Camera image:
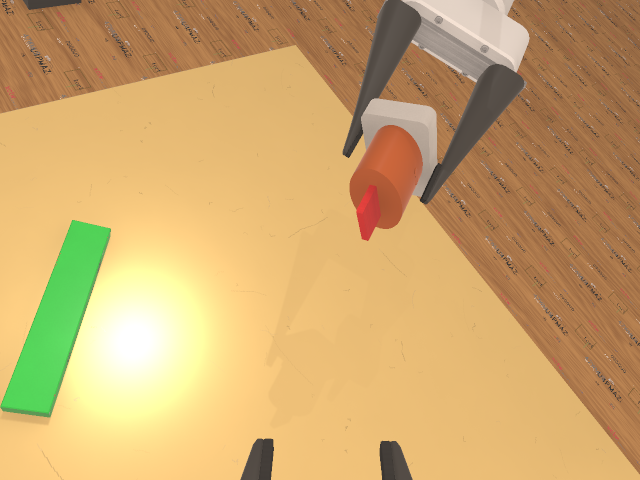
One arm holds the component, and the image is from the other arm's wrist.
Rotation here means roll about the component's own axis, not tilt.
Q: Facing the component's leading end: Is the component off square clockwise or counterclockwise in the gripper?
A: counterclockwise
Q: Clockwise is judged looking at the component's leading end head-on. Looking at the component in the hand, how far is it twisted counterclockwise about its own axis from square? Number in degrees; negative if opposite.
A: +30
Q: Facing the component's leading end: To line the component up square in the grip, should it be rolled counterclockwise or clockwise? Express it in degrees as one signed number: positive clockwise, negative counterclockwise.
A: +30
